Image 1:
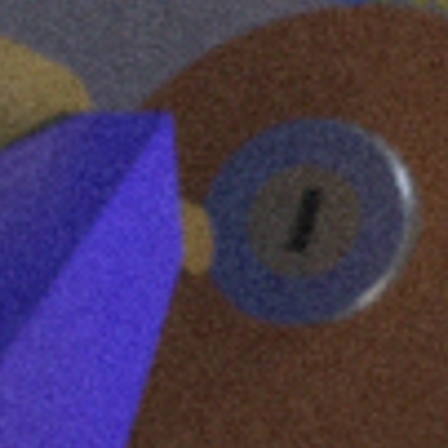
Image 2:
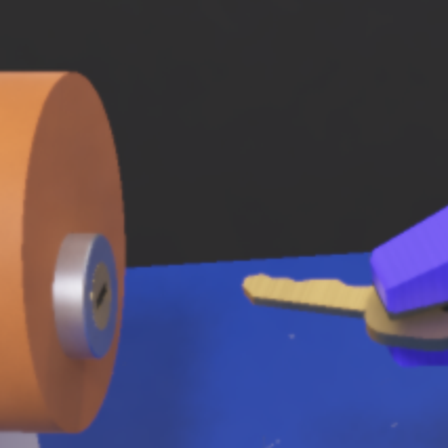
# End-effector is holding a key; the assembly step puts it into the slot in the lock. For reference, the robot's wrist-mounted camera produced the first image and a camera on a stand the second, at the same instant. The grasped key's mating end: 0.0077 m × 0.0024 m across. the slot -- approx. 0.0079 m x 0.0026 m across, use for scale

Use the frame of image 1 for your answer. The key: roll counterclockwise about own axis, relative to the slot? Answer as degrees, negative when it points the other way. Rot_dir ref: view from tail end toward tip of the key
+11.6
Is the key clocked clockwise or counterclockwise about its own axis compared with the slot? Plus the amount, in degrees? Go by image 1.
Counterclockwise, 11.6 deg
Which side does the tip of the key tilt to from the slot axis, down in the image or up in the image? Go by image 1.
Down
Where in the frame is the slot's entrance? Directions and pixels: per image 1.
(304, 220)
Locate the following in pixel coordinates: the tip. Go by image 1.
(199, 253)
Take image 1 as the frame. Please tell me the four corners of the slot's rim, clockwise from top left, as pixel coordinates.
(304, 186), (325, 190), (305, 255), (284, 251)
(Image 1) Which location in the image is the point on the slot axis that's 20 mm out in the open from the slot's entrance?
(243, 215)
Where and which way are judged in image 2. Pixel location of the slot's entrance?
(101, 296)
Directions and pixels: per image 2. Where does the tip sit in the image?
(245, 285)
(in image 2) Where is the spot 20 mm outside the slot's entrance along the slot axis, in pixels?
(198, 296)
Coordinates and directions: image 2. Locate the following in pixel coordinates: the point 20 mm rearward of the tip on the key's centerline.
(341, 298)
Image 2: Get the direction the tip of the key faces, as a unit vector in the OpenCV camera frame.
[-0.96, -0.13, 0.23]
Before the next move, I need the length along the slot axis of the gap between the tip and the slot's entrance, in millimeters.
29 mm
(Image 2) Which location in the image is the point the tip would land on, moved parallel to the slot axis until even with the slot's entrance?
(106, 285)
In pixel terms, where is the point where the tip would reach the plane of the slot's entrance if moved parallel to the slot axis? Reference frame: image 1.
(295, 254)
